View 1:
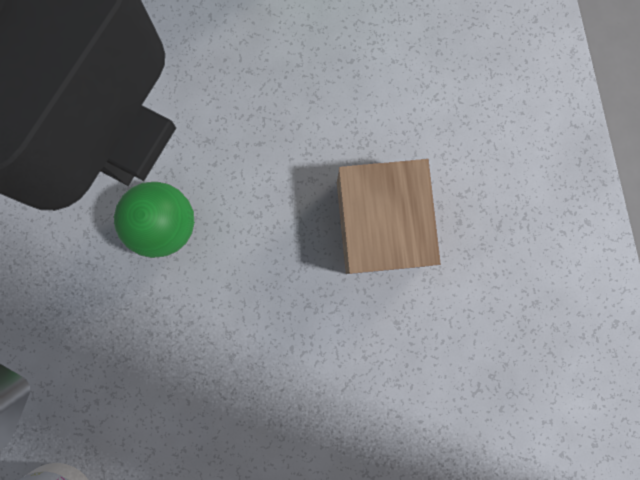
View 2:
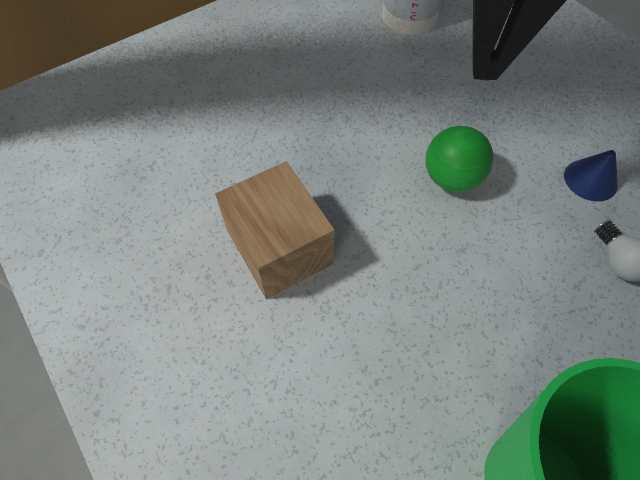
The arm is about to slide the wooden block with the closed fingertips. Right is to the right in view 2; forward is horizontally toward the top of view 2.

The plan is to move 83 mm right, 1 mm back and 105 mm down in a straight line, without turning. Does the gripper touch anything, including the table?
No
